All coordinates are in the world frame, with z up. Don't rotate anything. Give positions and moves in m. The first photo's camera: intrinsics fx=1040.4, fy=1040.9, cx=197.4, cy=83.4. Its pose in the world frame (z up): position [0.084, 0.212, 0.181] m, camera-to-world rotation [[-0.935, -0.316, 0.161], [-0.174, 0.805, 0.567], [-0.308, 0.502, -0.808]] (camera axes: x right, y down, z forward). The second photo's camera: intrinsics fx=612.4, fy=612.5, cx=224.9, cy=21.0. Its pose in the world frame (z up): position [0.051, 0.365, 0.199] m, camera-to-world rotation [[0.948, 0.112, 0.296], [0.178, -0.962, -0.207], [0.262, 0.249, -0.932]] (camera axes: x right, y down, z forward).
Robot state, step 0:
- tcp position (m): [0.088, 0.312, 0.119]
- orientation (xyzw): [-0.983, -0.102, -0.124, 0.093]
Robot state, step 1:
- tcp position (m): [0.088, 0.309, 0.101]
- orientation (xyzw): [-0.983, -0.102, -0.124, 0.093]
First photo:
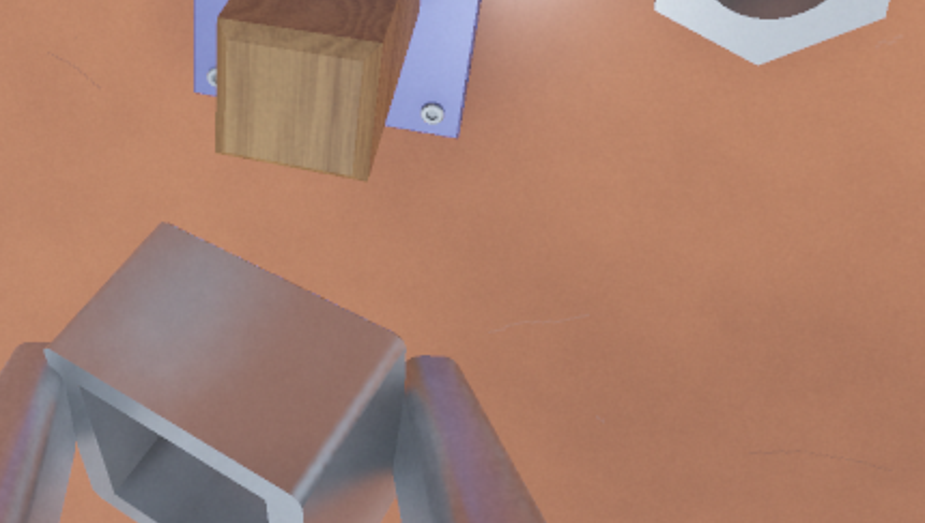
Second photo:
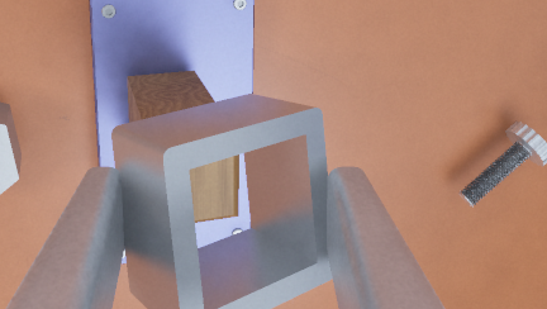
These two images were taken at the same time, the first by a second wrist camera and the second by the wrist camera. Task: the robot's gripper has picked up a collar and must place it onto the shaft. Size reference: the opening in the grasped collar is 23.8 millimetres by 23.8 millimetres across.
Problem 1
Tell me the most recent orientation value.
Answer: [-0.983, -0.102, -0.124, 0.093]

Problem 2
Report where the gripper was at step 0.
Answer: [0.088, 0.312, 0.119]

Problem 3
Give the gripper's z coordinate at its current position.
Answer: 0.101

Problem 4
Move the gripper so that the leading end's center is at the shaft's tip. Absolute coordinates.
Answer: [0.098, 0.294, 0.073]

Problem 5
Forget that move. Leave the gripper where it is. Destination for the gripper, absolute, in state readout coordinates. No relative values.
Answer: [0.088, 0.309, 0.101]
